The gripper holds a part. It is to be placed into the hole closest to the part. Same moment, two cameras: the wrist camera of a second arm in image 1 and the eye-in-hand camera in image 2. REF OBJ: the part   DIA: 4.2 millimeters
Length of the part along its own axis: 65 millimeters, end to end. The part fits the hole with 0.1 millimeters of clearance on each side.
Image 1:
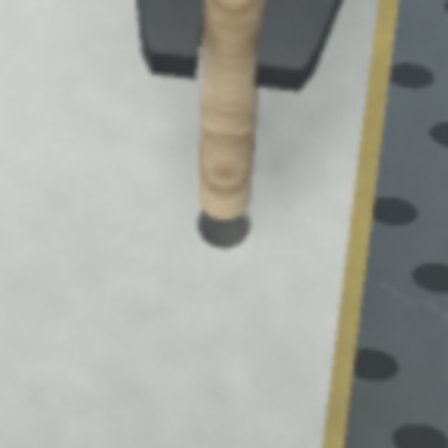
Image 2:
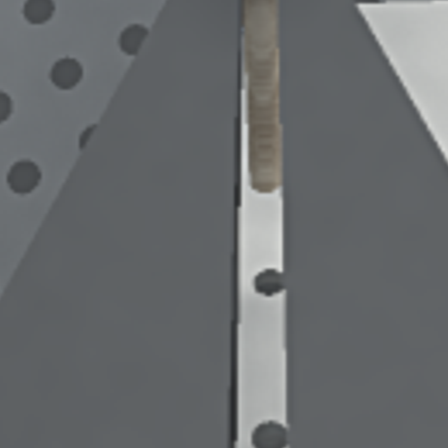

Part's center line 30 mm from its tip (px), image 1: [232, 41]

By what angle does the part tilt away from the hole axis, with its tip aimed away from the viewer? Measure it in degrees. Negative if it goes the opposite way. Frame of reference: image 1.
0

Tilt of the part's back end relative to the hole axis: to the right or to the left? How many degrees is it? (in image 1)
Left, 1°

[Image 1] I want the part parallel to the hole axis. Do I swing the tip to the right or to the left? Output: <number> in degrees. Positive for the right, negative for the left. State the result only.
-1
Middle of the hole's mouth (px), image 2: [269, 282]
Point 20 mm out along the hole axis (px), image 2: [263, 165]
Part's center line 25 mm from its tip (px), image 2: [261, 25]
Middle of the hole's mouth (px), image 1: [223, 223]
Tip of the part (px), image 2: [265, 182]
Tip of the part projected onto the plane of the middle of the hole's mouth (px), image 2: [269, 264]
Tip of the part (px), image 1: [224, 195]
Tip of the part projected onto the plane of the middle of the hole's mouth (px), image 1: [219, 257]
